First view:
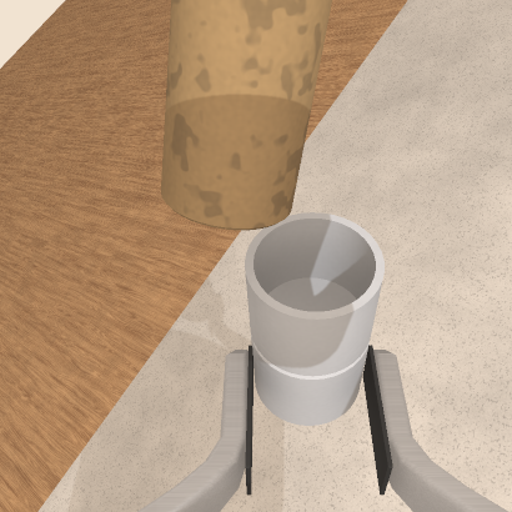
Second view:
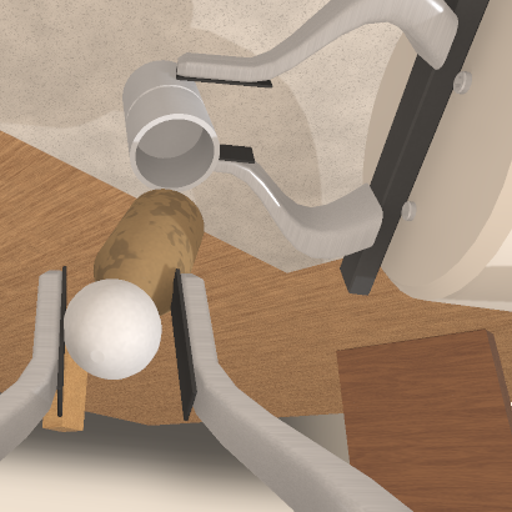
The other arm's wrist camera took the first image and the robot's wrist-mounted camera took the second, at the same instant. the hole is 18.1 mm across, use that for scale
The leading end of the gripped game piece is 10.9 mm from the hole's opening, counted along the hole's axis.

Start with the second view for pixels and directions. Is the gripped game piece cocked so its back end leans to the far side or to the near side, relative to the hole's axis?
Near side

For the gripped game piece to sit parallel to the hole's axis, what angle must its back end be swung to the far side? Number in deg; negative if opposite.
16

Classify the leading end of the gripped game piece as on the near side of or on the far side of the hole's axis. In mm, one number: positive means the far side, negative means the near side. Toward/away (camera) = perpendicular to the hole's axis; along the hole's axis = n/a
10.9

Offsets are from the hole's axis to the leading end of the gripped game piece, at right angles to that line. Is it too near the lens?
No

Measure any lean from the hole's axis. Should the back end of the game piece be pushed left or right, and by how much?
Right, 14°

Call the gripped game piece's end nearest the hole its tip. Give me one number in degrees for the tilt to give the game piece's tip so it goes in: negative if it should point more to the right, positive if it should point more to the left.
+14°
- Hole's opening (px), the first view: x=314, y=262
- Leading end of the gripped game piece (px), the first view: x=226, y=200
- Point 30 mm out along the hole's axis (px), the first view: x=325, y=78
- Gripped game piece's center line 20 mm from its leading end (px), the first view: x=246, y=42
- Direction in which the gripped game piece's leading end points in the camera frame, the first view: [-0.15, 0.82, 0.56]
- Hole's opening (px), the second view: x=174, y=154
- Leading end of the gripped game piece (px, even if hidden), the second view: x=165, y=224
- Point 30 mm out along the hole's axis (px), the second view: x=194, y=231
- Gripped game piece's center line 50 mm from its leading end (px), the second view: x=100, y=350
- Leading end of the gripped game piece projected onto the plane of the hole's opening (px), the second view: x=160, y=198
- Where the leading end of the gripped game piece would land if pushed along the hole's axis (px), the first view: x=232, y=254

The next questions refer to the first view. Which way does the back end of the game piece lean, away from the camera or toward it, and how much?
Away from the camera, 19 degrees.

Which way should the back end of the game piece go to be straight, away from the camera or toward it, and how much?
Toward the camera, 19 degrees.
